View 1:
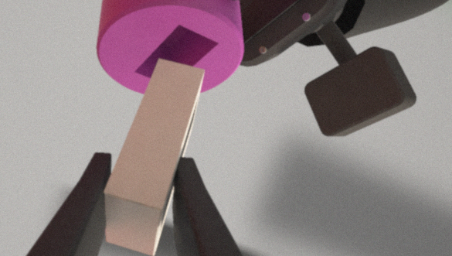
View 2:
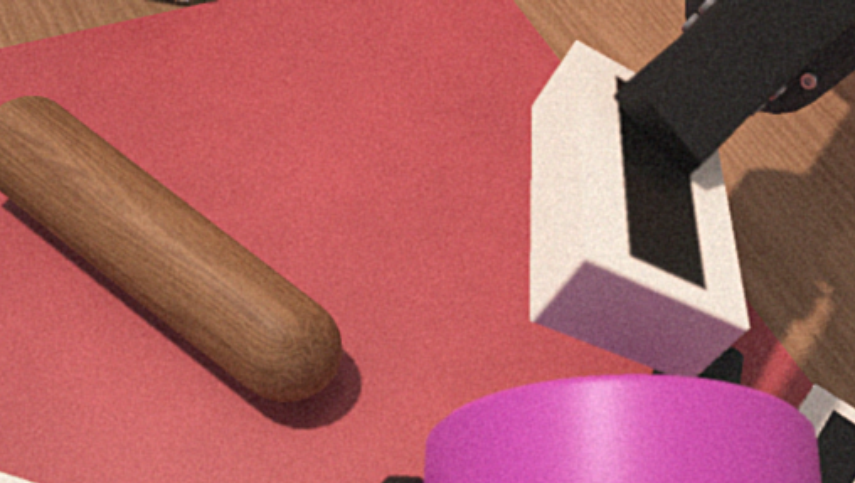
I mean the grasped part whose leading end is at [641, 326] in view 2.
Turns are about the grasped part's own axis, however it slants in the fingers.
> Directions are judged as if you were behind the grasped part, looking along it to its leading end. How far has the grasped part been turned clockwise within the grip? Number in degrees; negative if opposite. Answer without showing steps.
1

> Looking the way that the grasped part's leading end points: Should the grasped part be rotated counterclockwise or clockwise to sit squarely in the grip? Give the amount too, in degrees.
Counterclockwise, 1 deg

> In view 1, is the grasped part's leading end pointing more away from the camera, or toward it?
Away
